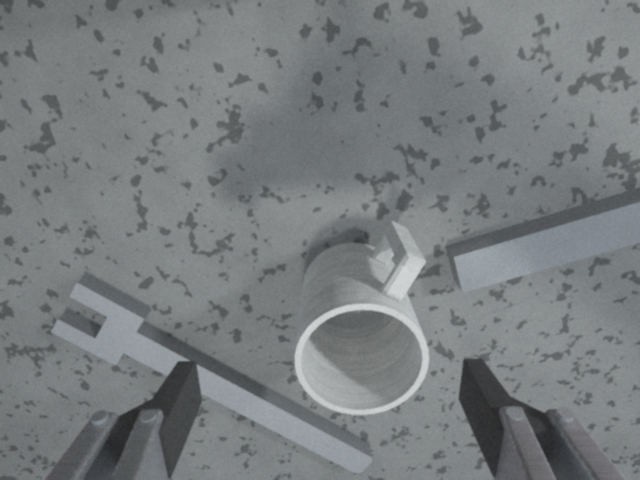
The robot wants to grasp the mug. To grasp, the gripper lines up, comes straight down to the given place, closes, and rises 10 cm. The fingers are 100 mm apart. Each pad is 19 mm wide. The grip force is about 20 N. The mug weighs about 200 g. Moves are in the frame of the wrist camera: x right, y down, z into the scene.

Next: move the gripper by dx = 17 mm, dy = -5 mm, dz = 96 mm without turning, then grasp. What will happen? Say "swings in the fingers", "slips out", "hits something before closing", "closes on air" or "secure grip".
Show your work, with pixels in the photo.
Open fingertips: [272, 319] and [433, 318]
Their height above the table: 57 mm
Way in: clear.
The fingers overlap it by 32 mm from their tips.
Width at the pads: 74 mm
Once gripped, the pads press on it head-on.
Weight: about 200 g
Center of mass: [359, 307], 4 mm horizontally from the middle of where it's gripped
The pads can hold that.
Answer: secure grip

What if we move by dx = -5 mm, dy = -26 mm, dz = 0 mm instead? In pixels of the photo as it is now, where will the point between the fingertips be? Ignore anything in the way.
[315, 311]

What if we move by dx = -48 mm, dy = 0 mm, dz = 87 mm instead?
[245, 329]

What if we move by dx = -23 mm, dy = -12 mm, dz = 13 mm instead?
[272, 341]

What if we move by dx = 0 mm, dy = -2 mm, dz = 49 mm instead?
[327, 342]

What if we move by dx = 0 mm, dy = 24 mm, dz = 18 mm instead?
[328, 421]

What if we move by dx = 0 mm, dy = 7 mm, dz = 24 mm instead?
[327, 378]

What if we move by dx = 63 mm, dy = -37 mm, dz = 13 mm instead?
[479, 280]

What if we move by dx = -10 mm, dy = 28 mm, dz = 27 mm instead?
[305, 422]
